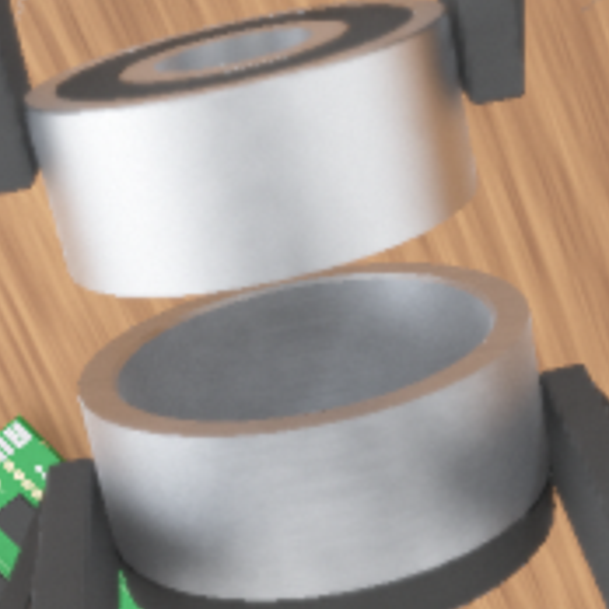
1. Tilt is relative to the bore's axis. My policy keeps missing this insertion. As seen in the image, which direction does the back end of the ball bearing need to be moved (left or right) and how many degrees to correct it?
Right, 2 degrees
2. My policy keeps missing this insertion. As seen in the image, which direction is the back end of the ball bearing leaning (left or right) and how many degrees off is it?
Left, 2 degrees
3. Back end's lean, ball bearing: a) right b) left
b
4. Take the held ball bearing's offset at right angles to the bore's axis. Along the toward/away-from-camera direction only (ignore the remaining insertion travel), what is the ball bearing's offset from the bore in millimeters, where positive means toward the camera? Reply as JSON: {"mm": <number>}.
{"mm": 12.9}
